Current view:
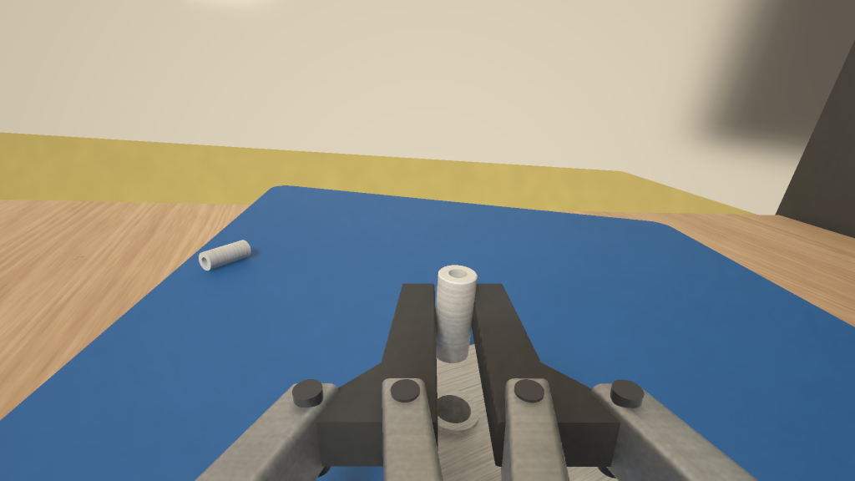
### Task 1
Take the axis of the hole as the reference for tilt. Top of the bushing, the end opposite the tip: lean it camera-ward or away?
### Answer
Away

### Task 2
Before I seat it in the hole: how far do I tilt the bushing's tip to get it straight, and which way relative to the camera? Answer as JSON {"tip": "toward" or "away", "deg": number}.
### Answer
{"tip": "toward", "deg": 3}

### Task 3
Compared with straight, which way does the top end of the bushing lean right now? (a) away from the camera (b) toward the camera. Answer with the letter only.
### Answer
b

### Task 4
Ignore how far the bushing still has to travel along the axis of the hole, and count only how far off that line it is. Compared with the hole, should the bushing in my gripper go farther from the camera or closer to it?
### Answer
It should go closer to the camera.

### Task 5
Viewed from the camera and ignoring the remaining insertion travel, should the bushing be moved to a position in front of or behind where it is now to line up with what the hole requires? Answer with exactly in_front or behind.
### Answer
in_front

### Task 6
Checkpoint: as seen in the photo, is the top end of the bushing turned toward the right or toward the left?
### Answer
left

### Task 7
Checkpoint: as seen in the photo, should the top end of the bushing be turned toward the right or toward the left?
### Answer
right

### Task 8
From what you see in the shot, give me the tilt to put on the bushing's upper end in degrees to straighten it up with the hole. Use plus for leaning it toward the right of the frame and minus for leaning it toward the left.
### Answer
3°

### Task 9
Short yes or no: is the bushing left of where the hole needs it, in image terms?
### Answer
Yes

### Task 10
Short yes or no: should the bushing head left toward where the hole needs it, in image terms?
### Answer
No
